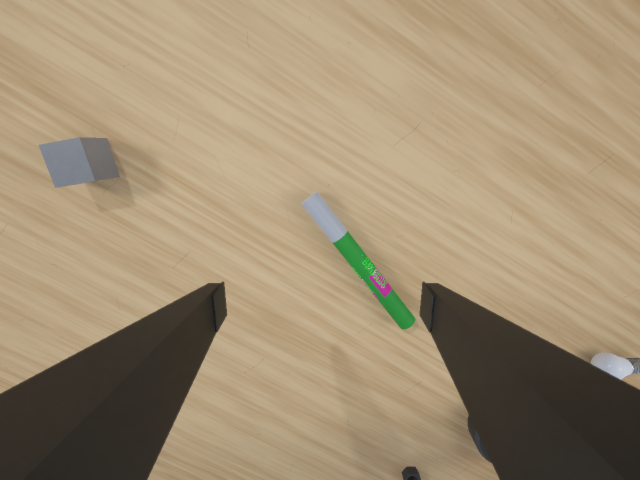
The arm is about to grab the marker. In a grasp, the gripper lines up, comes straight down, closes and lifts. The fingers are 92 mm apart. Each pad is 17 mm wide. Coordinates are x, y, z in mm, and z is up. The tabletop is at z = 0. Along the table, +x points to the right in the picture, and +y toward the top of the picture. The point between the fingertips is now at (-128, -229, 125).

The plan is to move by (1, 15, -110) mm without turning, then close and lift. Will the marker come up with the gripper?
No

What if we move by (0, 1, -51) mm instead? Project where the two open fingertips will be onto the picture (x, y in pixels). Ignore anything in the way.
(249, 259) and (397, 259)

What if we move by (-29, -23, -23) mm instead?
(188, 317) and (352, 317)
